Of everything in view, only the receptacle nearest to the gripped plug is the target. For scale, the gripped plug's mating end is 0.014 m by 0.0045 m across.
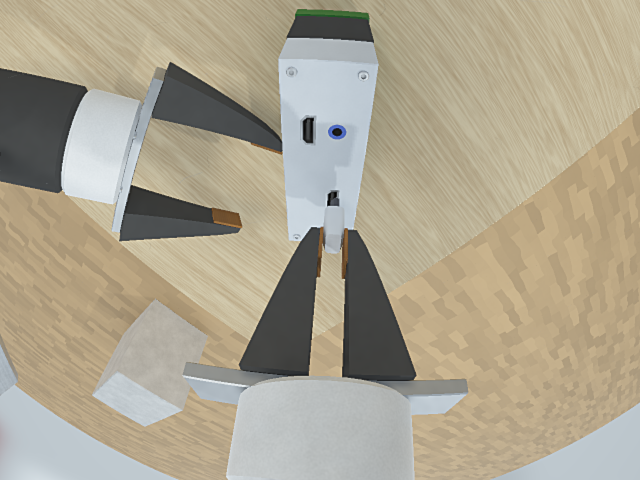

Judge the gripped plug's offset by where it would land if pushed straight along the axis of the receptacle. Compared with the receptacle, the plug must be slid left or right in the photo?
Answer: Left
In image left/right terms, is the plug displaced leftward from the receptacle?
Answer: No
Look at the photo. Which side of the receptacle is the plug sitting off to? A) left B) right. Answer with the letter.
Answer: B
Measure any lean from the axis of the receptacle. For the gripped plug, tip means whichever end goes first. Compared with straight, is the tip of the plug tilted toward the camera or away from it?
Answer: The tip is tilted 9° away from the camera.
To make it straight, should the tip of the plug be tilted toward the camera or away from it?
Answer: The tip should be tilted 9° toward the camera.
